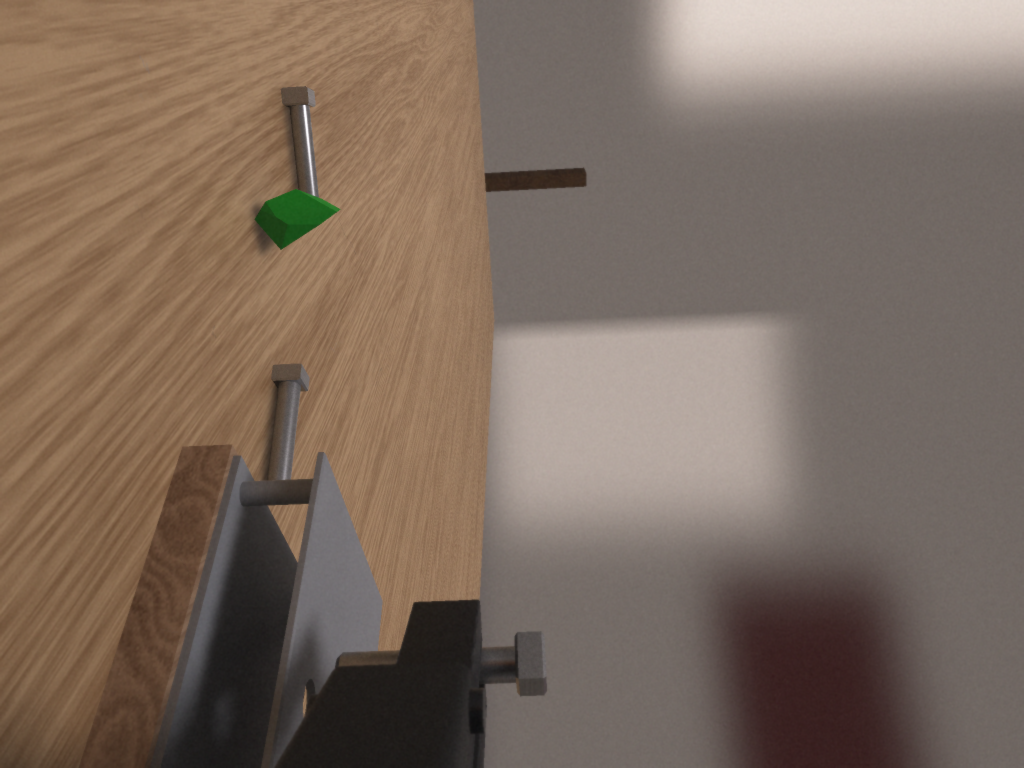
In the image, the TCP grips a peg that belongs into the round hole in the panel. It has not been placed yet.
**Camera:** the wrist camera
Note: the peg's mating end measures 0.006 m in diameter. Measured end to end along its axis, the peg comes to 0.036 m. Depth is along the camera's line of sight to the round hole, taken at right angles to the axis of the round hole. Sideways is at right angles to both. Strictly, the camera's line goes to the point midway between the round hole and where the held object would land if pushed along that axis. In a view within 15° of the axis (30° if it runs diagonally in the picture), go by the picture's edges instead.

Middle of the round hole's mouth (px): x=309, y=701
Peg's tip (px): x=337, y=670
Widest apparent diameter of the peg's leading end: 27 px
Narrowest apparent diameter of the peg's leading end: 6 px
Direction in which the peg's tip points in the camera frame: [-1.00, 0.05, 0.03]
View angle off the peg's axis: 76 degrees
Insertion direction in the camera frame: [-1.00, 0.04, 0.04]
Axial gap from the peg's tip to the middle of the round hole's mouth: 6.1 mm
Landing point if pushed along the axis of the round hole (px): x=303, y=671
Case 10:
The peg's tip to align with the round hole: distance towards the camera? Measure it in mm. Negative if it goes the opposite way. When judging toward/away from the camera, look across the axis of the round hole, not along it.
-4.9
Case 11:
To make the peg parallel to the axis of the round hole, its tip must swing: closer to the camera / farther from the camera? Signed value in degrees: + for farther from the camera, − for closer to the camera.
0
